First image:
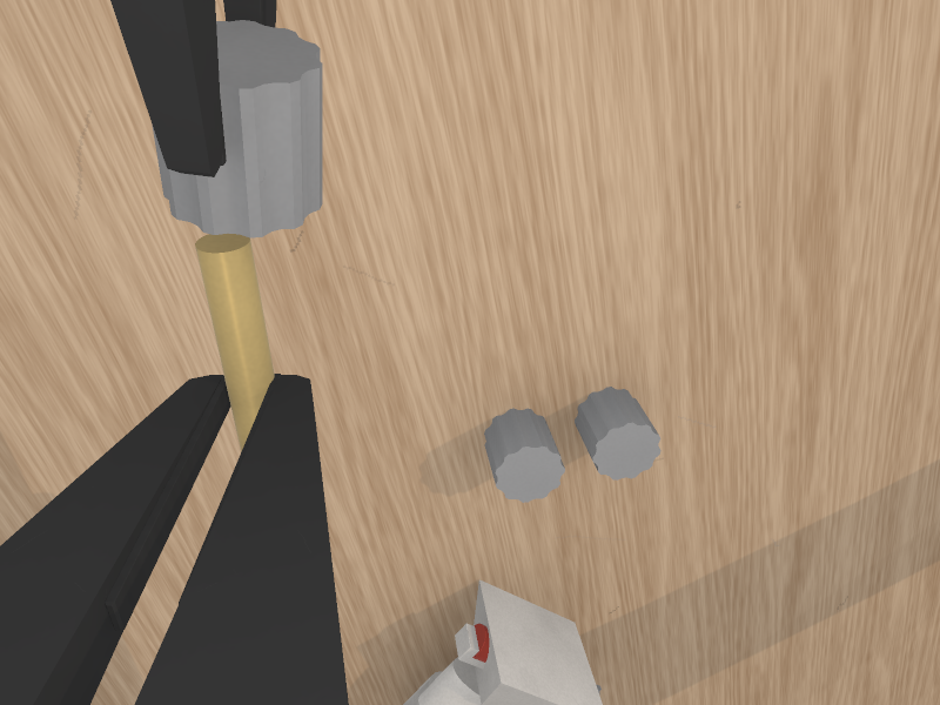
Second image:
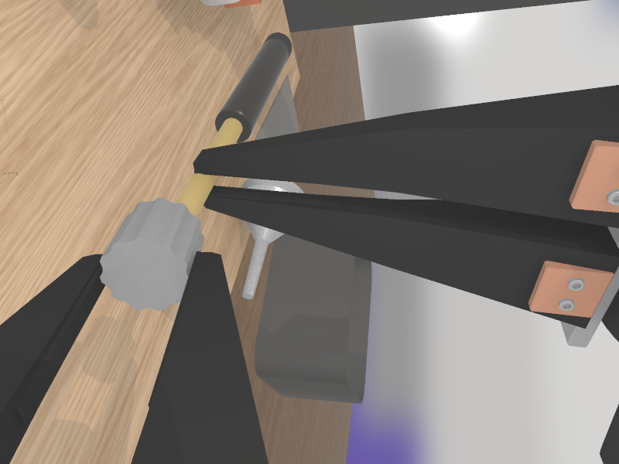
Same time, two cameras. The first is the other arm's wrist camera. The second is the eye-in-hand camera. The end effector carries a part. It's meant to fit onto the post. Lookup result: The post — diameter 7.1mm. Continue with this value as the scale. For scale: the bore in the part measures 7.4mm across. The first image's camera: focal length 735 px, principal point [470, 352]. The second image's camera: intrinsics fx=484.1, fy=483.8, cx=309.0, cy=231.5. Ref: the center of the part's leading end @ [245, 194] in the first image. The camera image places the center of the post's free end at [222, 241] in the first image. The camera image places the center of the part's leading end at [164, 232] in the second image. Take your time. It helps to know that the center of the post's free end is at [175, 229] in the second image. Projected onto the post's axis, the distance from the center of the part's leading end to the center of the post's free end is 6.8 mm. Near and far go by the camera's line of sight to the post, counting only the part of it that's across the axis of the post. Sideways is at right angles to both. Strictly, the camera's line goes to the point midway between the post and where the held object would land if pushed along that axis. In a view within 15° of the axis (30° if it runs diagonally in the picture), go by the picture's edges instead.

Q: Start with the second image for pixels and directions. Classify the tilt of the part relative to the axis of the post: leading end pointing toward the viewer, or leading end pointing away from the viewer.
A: Away
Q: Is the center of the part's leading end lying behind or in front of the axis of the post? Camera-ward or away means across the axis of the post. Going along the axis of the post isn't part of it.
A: In front
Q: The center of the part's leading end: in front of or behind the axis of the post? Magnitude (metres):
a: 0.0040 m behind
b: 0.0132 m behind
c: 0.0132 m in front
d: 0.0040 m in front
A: d
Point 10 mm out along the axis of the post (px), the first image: [208, 168]
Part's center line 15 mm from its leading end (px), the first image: [236, 78]
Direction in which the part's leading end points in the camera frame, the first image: [-0.13, 0.73, 0.67]
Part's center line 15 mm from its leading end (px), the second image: [149, 267]
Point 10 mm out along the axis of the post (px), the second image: [160, 254]
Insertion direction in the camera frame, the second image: [0.13, -0.62, 0.77]
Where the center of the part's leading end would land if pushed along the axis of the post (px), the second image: [174, 216]
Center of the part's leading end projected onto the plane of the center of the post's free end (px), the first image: [254, 243]
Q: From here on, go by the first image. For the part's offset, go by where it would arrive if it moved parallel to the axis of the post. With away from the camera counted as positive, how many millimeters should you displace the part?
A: 2.0 mm
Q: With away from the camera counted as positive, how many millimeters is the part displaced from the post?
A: -2.0 mm
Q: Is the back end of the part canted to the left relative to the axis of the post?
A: No
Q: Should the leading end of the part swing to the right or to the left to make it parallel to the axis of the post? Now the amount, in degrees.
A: Right, 4°
